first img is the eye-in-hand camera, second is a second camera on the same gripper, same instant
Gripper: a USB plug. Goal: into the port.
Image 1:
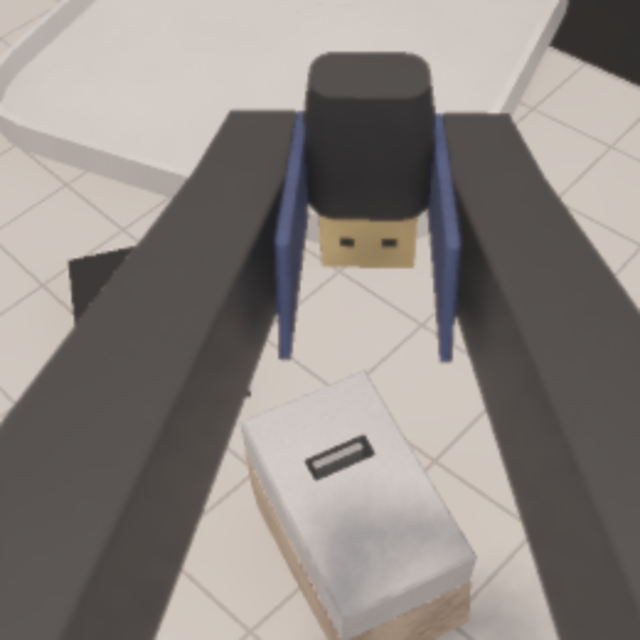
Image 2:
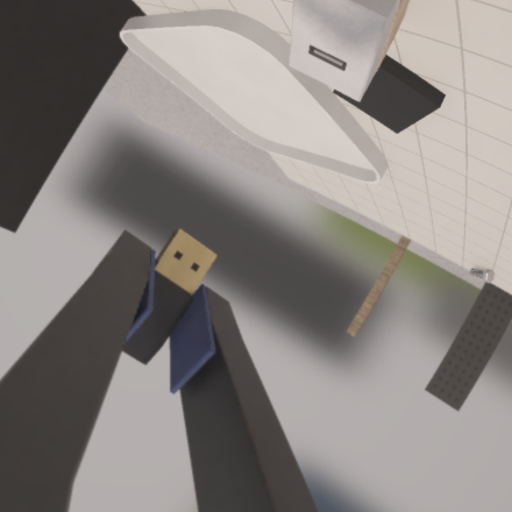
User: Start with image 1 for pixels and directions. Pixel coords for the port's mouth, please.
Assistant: (339, 457)

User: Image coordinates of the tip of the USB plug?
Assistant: (368, 254)

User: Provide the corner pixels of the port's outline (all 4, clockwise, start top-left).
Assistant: (303, 460), (364, 433), (376, 454), (314, 482)

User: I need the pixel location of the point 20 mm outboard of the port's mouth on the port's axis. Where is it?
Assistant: (338, 407)

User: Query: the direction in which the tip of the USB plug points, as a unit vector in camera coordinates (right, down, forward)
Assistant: [0.02, 0.72, 0.69]

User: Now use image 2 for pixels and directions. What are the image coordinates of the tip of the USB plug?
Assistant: (196, 241)

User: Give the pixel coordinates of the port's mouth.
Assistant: (327, 58)

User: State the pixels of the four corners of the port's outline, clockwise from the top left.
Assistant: (309, 44), (347, 62), (344, 71), (308, 53)

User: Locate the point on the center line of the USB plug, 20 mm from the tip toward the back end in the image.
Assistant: (152, 308)

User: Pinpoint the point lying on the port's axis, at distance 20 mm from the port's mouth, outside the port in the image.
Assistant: (297, 107)

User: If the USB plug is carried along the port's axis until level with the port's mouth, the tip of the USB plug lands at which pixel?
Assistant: (321, 45)

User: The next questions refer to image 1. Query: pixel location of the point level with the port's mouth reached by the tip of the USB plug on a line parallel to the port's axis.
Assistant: (363, 472)

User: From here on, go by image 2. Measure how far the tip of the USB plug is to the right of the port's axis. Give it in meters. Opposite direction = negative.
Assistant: -0.0034

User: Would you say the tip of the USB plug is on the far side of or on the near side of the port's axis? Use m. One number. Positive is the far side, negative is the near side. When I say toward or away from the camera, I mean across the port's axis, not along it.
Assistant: -0.0041

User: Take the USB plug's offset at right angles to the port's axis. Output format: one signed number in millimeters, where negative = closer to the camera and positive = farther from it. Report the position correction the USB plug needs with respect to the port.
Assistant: 4.1

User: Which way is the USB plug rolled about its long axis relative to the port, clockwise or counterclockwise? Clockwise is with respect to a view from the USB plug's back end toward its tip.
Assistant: Clockwise

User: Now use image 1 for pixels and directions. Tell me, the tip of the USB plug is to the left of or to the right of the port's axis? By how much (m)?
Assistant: 0.0043 m right

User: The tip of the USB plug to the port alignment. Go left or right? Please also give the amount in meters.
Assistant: 0.0043 m left

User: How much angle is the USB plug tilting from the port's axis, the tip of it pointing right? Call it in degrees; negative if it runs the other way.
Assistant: 0
